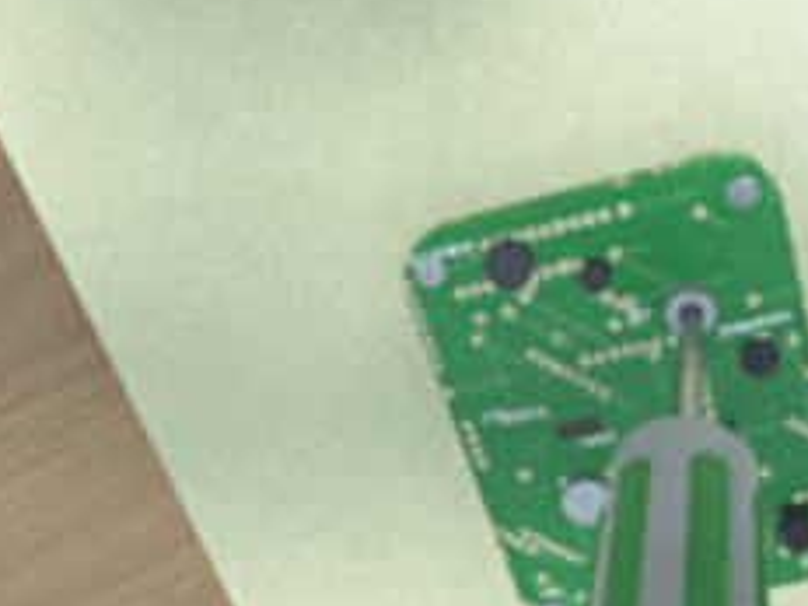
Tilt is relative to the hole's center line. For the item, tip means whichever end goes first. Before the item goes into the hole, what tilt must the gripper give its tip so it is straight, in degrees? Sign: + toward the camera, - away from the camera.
-12°

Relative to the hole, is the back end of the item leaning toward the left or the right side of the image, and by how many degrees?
Toward the left side, 3 degrees

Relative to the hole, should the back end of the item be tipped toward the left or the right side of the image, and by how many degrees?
Toward the right side, 3 degrees
